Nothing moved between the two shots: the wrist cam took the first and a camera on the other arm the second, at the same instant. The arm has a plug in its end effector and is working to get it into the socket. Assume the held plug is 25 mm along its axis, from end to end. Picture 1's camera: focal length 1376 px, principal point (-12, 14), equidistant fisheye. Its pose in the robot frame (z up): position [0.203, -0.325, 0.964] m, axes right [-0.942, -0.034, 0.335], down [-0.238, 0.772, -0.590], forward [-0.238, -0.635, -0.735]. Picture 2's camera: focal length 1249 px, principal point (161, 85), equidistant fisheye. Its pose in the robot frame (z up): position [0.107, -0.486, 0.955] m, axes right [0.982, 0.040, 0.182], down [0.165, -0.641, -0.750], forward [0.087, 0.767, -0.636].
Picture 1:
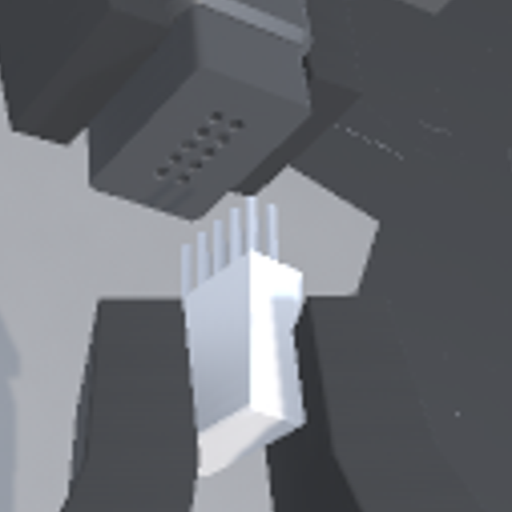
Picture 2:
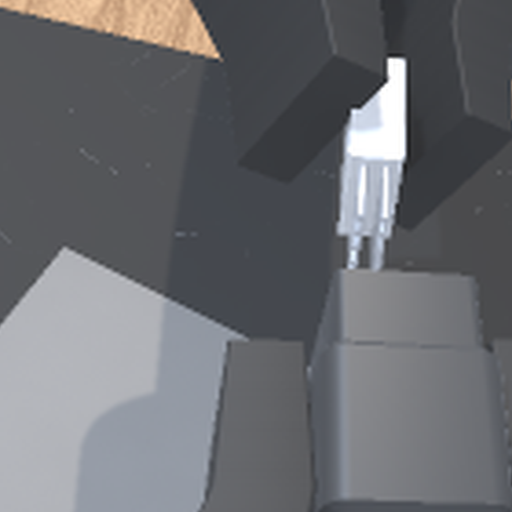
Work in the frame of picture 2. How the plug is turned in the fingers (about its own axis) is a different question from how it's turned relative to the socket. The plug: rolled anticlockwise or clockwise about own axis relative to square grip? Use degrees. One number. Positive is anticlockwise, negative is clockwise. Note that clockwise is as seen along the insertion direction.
-29
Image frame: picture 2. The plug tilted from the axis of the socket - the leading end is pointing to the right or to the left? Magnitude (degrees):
left, 4°
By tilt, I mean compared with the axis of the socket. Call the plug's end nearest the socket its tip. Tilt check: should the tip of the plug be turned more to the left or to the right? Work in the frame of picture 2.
right
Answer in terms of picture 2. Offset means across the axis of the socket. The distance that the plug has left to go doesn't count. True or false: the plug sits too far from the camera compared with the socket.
False
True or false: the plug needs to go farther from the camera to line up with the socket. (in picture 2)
True
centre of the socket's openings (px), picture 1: (198, 149)
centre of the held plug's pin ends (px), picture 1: (228, 227)
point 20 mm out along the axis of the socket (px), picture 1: (215, 310)
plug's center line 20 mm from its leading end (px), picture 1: (228, 401)
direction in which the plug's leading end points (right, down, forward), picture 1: [0.10, -0.70, 0.70]
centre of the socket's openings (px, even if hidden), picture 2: (386, 333)
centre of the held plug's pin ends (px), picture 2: (367, 249)
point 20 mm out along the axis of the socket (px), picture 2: (379, 188)
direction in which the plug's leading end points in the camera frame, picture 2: [-0.15, 0.67, -0.73]
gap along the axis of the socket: 10.1 mm
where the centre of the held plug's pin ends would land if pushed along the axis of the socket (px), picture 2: (370, 326)
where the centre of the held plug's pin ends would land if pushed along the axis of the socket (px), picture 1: (218, 149)
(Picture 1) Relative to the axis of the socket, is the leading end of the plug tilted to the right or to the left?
right
